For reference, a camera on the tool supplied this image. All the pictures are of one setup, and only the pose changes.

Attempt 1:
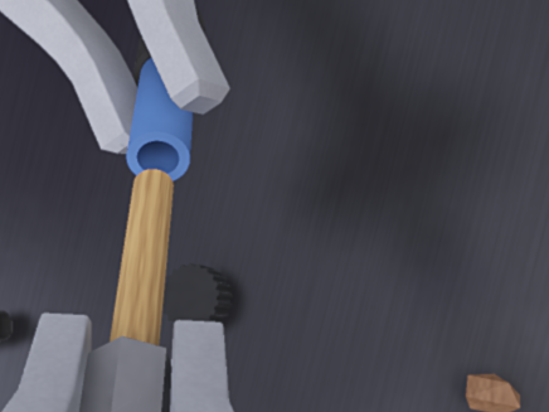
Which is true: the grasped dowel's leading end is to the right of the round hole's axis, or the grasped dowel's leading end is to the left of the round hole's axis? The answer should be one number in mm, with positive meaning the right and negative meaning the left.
-0.2

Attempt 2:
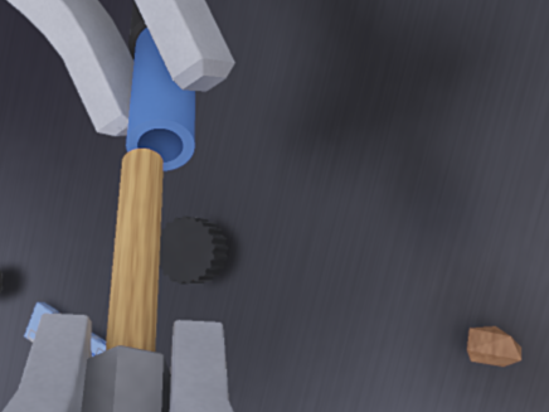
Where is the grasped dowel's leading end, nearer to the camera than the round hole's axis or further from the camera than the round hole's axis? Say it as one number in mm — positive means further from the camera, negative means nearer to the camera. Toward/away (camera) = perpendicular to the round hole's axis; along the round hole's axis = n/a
+2.2
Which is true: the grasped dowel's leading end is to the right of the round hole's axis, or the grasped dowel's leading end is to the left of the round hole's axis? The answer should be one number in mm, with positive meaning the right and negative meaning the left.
-2.9

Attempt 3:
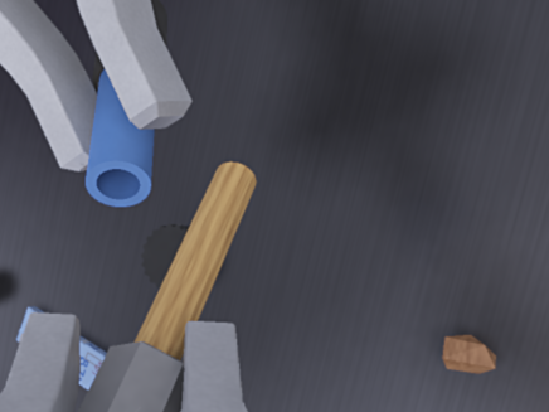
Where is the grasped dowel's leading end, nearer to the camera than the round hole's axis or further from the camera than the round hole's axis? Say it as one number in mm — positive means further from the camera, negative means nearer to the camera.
-4.9
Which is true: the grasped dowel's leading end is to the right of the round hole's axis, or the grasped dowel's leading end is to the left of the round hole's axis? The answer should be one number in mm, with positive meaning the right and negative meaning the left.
+21.1

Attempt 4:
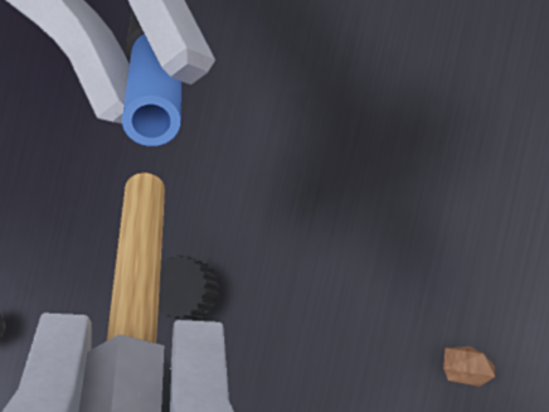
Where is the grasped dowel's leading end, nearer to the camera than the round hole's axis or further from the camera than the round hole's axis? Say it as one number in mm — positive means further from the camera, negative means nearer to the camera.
0.0
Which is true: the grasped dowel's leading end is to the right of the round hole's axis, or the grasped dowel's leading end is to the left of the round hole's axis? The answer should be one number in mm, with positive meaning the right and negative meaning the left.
0.0

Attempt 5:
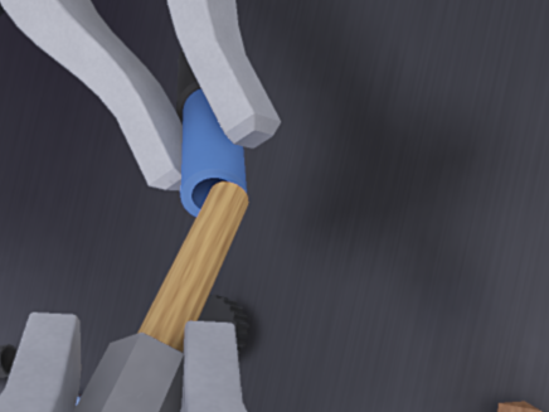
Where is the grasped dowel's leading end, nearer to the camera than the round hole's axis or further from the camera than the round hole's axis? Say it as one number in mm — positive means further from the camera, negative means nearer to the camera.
-0.4
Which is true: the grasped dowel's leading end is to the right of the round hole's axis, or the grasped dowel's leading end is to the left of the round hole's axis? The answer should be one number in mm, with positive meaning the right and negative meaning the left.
+2.7

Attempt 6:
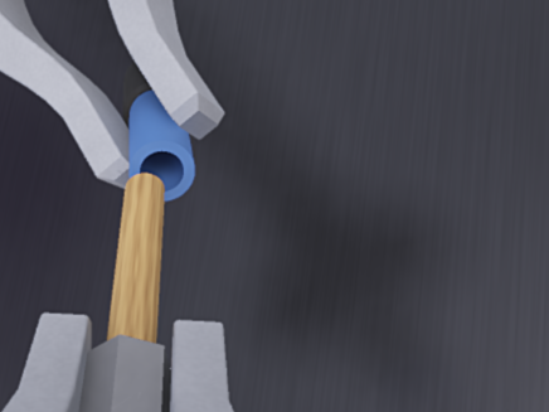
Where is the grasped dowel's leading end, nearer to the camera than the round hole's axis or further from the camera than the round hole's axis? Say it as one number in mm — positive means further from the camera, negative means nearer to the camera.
+2.9
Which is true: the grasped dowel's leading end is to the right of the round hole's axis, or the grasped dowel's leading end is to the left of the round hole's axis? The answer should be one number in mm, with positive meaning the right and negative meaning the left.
-3.3

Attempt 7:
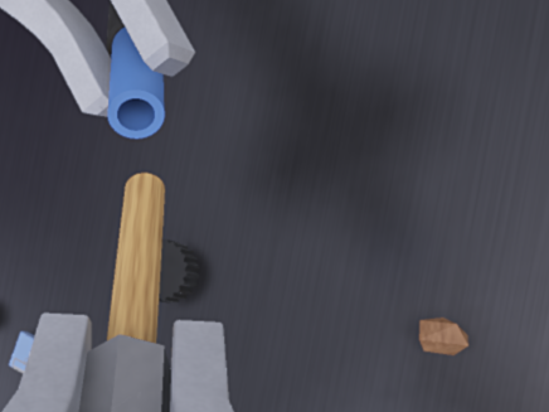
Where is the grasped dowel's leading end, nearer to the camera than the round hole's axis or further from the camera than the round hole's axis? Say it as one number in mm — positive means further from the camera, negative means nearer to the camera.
-2.1
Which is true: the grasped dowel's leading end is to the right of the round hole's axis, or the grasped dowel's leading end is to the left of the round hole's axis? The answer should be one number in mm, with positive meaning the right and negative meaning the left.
+2.0

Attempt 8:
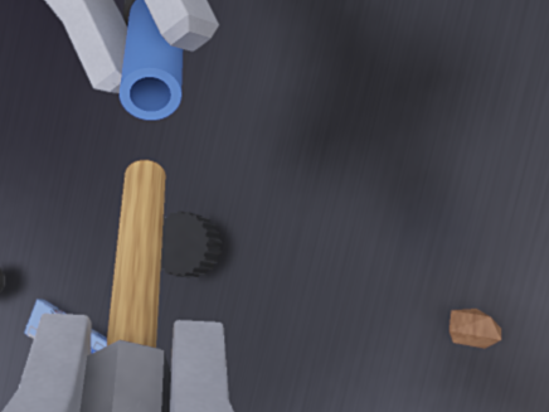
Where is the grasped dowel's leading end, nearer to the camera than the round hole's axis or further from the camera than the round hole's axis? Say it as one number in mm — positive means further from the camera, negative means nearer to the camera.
+3.5
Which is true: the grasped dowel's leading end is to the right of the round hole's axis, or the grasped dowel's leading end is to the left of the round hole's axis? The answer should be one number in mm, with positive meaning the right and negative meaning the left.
+0.4
